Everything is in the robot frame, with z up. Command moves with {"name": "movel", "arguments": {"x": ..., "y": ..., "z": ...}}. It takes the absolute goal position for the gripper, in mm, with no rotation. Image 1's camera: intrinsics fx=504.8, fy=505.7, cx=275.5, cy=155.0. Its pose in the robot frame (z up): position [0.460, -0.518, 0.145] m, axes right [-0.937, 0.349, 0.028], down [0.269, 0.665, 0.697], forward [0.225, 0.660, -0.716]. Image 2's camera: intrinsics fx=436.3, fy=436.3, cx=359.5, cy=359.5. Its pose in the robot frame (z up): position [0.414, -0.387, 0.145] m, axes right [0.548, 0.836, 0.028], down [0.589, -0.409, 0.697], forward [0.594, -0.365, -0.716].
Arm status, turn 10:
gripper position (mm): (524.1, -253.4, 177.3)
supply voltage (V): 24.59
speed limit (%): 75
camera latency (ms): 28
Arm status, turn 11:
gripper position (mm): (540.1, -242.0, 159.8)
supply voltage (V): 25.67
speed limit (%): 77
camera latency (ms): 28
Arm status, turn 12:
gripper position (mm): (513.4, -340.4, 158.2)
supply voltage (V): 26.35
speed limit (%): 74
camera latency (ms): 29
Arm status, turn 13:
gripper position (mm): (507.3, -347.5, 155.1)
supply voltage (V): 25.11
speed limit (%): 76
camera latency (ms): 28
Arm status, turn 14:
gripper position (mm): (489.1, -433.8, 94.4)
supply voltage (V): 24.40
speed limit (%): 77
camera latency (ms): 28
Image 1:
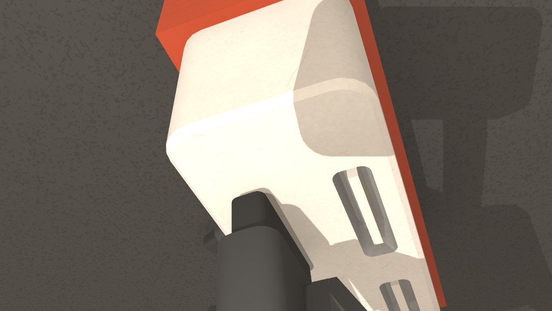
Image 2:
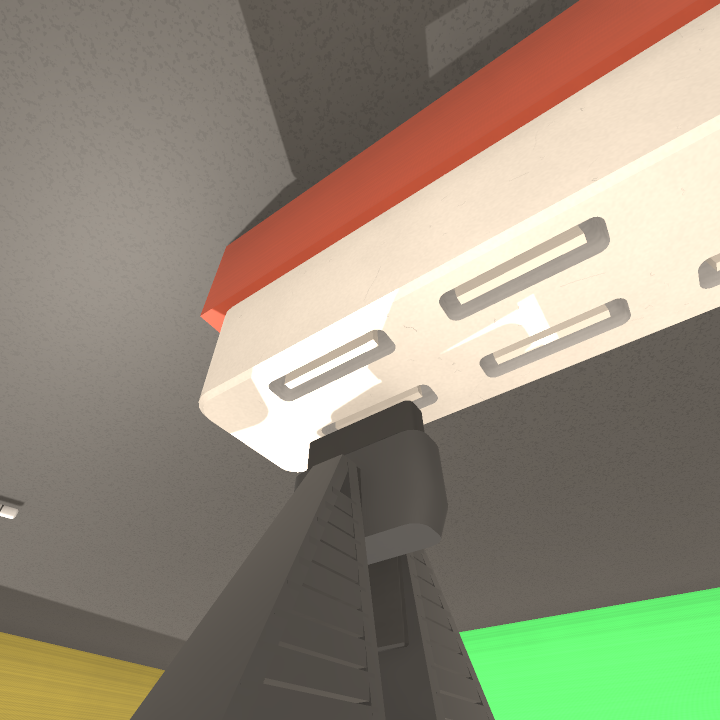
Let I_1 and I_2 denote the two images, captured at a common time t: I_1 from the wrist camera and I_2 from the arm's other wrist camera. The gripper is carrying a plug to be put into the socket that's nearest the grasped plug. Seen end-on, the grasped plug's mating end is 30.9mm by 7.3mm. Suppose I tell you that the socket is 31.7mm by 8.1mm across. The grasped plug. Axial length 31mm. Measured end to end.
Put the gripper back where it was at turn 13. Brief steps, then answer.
Now at (489.1, -433.8, 94.4)
Move by (18.2, 86.3, 60.7)
x: 489.1 + 18.2 = 507.3
y: -433.8 + 86.3 = -347.5
z: 94.4 + 60.7 = 155.1
Final answer: {"name": "movel", "arguments": {"x": 507.3, "y": -347.5, "z": 155.1}}
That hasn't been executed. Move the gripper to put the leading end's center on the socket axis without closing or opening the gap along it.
{"name": "movel", "arguments": {"x": 489.4, "y": -429.6, "z": 94.4}}
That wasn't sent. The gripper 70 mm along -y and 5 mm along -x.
{"name": "movel", "arguments": {"x": 484.1, "y": -503.8, "z": 94.4}}
